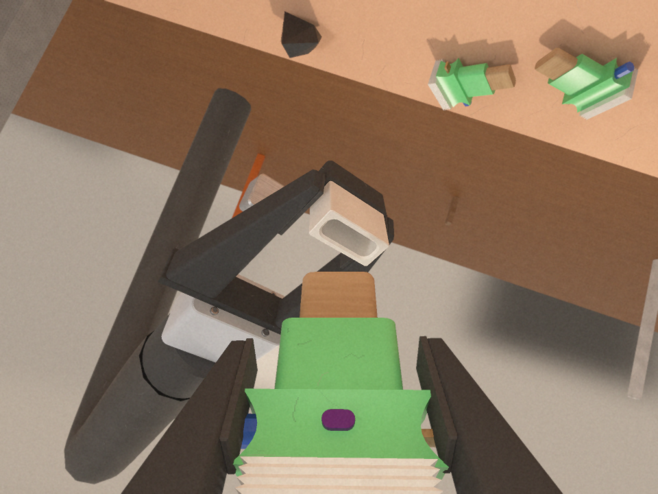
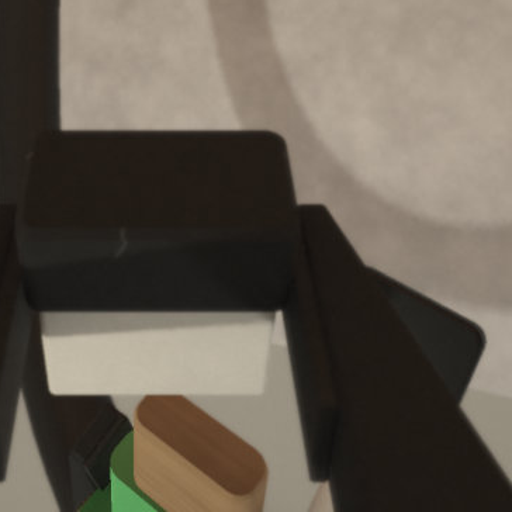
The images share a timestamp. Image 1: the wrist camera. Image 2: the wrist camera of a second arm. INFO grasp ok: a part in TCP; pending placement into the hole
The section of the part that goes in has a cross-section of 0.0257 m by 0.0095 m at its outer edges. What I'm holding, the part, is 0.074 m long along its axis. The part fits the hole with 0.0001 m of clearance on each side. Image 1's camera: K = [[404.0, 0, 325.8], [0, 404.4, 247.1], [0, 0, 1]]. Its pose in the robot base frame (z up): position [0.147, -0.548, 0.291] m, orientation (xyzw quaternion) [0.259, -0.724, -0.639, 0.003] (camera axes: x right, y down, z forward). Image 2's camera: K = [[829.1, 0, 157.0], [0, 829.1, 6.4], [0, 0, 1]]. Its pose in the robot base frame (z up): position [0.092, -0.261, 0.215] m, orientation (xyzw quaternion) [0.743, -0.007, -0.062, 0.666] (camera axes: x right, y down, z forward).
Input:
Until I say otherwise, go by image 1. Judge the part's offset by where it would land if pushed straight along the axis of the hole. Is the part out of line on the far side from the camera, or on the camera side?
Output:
On the camera side, 5.0 mm.
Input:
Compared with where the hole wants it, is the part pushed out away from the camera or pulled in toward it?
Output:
Pulled in
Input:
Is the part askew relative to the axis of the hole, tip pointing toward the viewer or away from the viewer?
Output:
toward
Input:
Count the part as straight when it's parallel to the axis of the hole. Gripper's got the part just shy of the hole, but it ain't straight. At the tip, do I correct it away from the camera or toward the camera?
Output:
Away
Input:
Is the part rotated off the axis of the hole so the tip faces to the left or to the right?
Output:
right
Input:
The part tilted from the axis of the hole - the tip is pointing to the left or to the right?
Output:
right
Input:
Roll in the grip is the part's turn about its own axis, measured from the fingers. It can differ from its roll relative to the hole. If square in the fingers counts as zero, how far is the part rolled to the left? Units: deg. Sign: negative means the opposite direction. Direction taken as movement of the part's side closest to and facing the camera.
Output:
0
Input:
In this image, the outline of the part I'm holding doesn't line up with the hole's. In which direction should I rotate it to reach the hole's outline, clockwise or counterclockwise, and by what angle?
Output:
Clockwise, 39°.
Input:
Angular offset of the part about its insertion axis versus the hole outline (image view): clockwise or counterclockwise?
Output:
counterclockwise
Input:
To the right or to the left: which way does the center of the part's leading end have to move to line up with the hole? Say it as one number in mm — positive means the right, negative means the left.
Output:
5.3
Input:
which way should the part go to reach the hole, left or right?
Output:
right
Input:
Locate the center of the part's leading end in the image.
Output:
(338,280)
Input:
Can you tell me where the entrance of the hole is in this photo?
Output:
(349,240)
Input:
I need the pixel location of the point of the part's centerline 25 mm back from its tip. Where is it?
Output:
(338,339)
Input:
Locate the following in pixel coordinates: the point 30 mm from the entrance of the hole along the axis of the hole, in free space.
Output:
(353,293)
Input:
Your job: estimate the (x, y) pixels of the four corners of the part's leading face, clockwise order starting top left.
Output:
(303,271), (372,271), (371,288), (305,288)
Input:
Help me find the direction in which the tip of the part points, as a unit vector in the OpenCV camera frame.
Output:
[0.02, -0.70, 0.71]
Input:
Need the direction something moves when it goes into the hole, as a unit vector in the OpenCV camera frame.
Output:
[-0.01, -0.66, 0.75]
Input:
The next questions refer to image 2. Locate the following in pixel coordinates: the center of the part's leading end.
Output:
(199,437)
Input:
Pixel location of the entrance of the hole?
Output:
(157,346)
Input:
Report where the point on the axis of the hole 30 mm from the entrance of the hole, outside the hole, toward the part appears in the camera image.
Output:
(157,445)
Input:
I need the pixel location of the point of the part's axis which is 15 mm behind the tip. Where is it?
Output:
(196,484)
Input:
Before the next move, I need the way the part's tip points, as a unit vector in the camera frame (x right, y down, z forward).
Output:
[0.01, -0.85, -0.53]
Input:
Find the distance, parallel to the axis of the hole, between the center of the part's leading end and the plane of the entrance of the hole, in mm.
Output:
27.8 mm
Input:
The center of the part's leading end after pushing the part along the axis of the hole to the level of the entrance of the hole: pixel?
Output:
(204,345)
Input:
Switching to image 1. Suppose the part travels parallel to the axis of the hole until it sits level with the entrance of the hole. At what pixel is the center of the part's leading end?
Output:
(336,231)
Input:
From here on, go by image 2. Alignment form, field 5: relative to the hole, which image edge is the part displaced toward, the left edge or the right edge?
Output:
Right edge
